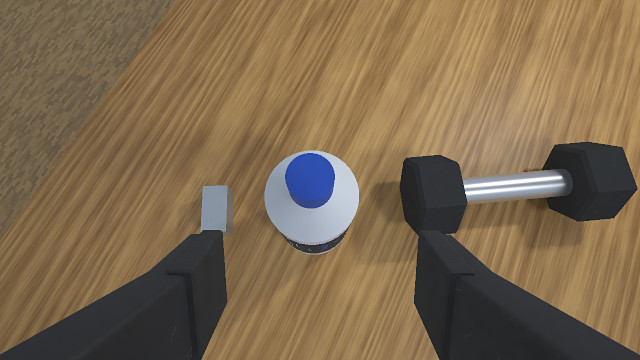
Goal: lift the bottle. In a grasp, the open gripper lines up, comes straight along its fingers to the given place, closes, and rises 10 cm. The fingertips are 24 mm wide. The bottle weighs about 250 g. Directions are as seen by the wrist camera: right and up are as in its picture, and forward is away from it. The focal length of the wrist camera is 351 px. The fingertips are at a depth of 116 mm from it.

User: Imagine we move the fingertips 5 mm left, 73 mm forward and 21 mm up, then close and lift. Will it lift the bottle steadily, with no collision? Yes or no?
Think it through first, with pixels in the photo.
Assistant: Open fingertips: (253, 194) and (370, 194)
Their height above the table: 145 mm
Way in: clear.
Between the pads: nothing. They close 3 mm short of it.
Answer: No

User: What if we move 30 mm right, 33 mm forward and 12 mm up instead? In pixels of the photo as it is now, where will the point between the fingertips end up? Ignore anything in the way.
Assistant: (391, 219)

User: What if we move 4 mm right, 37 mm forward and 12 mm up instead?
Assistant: (329, 219)

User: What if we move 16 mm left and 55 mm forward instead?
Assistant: (288, 239)

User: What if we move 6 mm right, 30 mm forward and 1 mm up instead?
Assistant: (335, 247)

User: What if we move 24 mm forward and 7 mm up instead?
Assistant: (320, 235)

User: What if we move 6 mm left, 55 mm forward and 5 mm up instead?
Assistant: (307, 229)

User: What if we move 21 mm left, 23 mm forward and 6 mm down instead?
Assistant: (267, 268)

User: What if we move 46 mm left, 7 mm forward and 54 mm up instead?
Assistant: (190, 109)
